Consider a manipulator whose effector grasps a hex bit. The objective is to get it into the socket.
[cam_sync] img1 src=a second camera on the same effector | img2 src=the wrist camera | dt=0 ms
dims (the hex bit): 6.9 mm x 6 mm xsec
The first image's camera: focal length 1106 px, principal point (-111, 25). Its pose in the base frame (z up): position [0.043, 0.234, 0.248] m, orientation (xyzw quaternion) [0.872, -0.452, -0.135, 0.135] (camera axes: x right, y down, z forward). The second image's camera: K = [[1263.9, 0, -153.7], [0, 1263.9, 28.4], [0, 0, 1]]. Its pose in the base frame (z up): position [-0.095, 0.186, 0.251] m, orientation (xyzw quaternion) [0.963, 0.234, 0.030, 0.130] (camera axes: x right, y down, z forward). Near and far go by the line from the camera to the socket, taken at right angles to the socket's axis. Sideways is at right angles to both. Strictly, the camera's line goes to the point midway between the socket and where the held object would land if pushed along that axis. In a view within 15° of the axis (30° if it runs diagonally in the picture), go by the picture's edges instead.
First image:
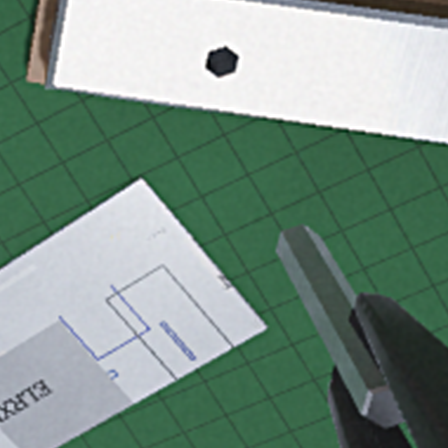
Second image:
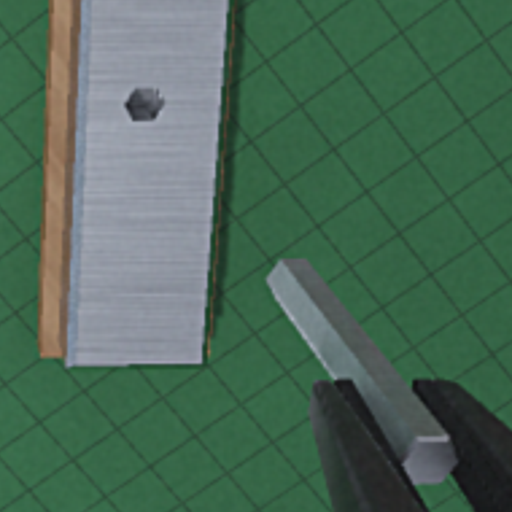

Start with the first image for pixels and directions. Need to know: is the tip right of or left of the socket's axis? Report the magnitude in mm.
0 mm

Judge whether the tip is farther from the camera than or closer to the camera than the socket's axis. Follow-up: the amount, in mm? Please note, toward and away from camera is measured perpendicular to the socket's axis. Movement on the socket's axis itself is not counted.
3 mm closer

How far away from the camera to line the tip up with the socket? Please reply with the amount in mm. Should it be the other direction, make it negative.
3

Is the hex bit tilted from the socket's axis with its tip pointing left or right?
left
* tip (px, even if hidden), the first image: (297, 242)
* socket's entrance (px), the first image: (222, 62)
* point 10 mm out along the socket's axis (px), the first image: (229, 80)
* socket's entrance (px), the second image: (145, 105)
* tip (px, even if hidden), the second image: (289, 277)
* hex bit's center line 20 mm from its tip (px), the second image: (352, 360)
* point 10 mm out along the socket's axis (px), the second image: (157, 122)
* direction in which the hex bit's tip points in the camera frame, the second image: [-0.04, -0.31, 0.95]
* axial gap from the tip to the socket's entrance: 77 mm
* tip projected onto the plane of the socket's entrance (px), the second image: (156, 96)
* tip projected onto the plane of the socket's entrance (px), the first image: (216, 52)
